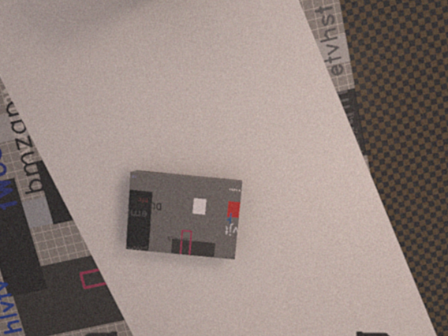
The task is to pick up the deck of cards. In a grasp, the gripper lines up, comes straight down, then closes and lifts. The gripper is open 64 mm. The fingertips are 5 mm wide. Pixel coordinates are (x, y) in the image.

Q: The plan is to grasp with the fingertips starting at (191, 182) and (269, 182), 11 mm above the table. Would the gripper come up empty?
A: Yes
